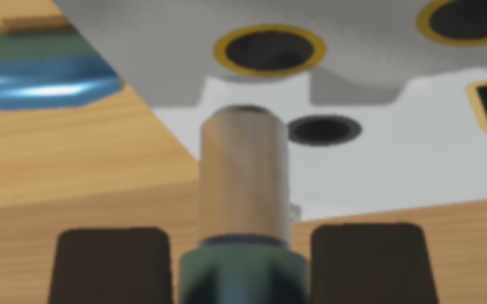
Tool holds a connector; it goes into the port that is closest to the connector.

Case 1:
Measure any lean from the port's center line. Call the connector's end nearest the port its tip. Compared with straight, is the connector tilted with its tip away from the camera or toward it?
It's tilted with its tip toward the camera.
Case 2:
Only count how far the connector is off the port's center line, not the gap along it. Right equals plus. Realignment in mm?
2.9 mm
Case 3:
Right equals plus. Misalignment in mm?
-2.9 mm
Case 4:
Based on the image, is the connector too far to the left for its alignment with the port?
Yes
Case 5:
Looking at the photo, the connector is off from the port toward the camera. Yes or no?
No
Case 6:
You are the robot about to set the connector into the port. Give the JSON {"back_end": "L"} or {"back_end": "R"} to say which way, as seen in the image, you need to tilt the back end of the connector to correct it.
{"back_end": "R"}
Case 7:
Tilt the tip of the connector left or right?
Left
